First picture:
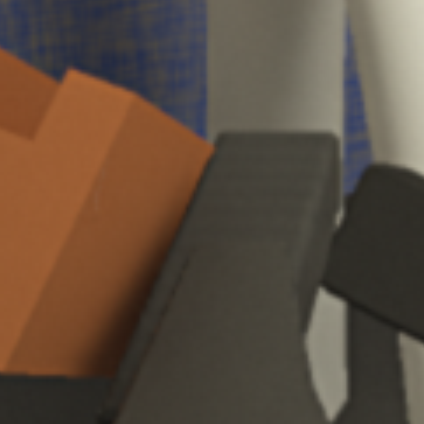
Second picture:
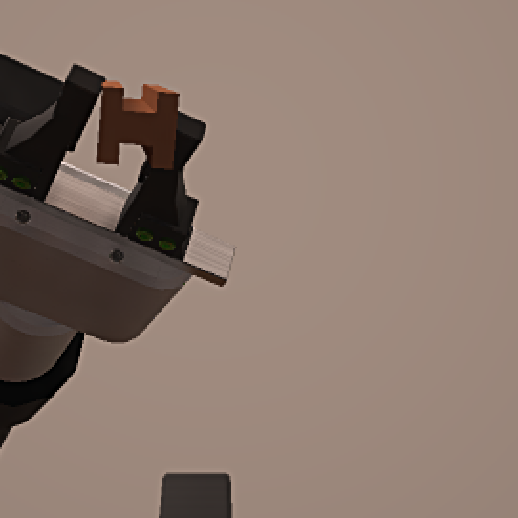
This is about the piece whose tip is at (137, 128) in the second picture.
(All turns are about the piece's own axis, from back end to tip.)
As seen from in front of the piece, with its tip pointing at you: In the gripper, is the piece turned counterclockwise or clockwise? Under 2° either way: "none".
counterclockwise
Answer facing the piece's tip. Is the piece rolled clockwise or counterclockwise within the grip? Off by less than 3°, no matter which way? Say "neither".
counterclockwise
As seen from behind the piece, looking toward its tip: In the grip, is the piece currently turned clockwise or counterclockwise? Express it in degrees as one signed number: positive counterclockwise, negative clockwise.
-19
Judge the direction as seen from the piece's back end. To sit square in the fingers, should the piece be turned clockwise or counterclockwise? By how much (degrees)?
19° counterclockwise
